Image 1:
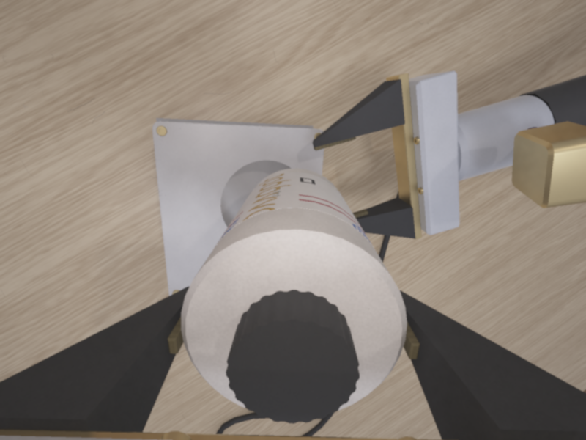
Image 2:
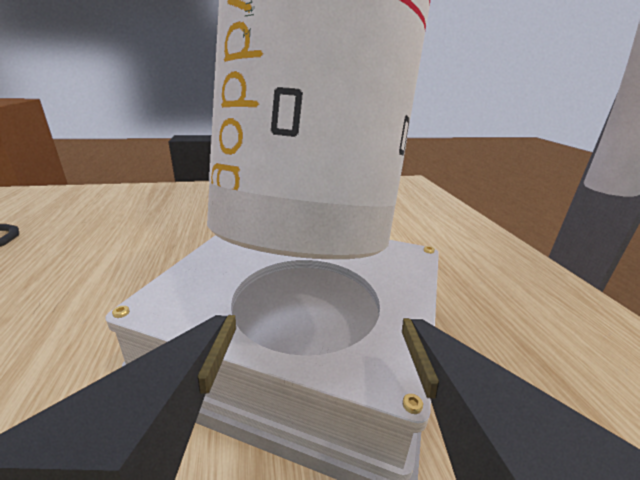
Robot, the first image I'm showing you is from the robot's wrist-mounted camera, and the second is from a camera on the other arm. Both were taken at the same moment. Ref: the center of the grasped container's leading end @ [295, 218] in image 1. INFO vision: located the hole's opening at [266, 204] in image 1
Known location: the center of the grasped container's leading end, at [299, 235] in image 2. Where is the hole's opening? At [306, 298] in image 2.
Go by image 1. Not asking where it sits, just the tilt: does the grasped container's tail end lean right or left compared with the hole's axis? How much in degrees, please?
17° left
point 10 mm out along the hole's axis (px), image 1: [268, 208]
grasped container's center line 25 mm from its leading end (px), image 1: [295, 233]
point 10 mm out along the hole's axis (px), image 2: [306, 280]
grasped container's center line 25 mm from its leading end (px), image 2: [307, 165]
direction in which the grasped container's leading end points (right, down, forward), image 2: [-0.12, 0.97, 0.21]
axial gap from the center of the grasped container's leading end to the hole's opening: 38 mm
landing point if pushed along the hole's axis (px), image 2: [298, 315]
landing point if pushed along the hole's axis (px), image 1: [281, 203]
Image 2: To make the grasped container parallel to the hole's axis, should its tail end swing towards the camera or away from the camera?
towards
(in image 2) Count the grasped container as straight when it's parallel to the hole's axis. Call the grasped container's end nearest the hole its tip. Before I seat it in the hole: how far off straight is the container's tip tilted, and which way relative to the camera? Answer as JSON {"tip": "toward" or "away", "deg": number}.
{"tip": "toward", "deg": 16}
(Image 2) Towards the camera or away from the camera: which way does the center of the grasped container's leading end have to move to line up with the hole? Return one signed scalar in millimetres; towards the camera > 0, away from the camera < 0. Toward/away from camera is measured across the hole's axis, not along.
-11
